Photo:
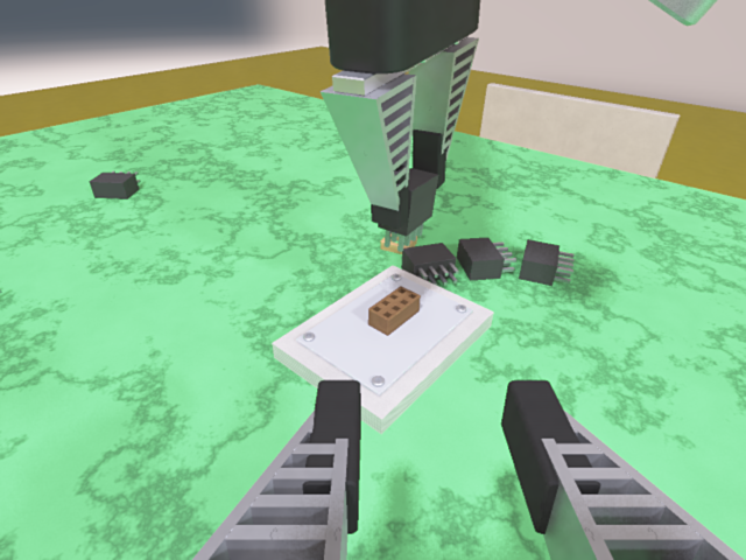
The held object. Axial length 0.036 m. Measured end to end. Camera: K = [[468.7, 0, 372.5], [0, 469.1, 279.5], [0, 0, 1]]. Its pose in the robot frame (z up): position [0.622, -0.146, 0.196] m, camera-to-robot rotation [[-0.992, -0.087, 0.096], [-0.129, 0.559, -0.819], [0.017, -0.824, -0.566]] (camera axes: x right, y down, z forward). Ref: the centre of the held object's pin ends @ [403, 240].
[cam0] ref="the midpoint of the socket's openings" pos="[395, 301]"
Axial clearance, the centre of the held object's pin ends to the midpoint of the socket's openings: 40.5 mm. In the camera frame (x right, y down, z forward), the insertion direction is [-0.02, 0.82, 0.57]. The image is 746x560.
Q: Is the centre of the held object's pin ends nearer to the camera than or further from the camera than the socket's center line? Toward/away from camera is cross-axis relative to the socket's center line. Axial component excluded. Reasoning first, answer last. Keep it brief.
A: Bottom at [403, 240], socket at [395, 301]
Gap along the axis ≈ 40.5 mm
Pushed straight in, it lands at [399, 299]
Its miss has a component of 2.8 px further from the camera
Scale that way ≈ 1.0 px/mm
Offset = 2.8 / 1.0 = 2.8 mm
Answer: further
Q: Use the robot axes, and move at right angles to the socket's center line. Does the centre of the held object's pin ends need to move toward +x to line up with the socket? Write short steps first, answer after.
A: Move to the right ≈ -2.8 mm, along [-1.00, -0.05, 0.00]
Move further from the camera ≈ -2.8 mm, along [0.05, -1.00, 0.00]
x: -2.8 × -1.0 + -2.8 × 0.05 = 2.7 mm
Answer: yes
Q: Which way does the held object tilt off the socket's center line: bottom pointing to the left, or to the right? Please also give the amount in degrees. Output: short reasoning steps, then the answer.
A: Bottom at [403, 240]
30 mm back along its center line: [409, 188]
If it were straight, that would be at [406, 190]
The difference has a component of 3.2 px to the right
At about 1.93 px/mm, that's 3.2 / 1.93 = 1.7 mm
Its rear end leans asin(1.7 / 30) = 3° that way, so its bottom points to the left
Answer: left, 3°
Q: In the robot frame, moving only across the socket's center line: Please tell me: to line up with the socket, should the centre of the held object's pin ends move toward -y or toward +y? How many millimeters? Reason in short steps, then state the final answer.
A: Move to the right ≈ -2.8 mm, along [-1.00, -0.05, 0.00]
Move further from the camera ≈ -2.8 mm, along [0.05, -1.00, 0.00]
y: -2.8 × -0.05 + -2.8 × -1.0 = 2.9 mm
Answer: +y, 2.9 mm
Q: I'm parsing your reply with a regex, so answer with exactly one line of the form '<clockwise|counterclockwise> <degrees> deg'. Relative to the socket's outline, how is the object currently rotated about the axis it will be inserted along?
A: counterclockwise 11 deg
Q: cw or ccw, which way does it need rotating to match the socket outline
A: cw
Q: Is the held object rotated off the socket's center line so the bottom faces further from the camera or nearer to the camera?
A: nearer
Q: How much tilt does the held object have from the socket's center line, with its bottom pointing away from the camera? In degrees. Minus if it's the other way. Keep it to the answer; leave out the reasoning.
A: -4
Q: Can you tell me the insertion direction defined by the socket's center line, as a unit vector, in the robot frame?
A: [0.00, 0.00, -1.00]
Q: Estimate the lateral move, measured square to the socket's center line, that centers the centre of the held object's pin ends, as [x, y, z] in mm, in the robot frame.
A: [2.7, 3.0, 0.0]
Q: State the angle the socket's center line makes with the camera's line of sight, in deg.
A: 53°
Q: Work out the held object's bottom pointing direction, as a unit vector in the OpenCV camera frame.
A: [-0.08, 0.86, 0.51]
